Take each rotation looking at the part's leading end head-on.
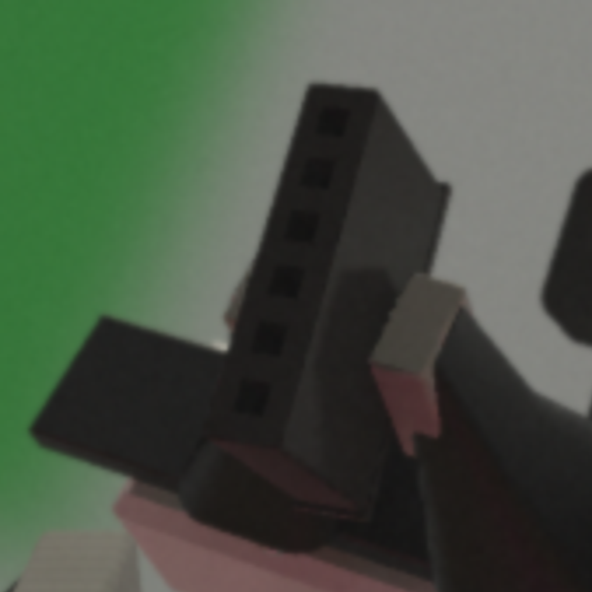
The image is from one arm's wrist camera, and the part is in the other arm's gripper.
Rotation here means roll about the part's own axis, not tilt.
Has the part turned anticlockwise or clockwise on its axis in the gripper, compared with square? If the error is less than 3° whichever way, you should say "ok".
Anticlockwise
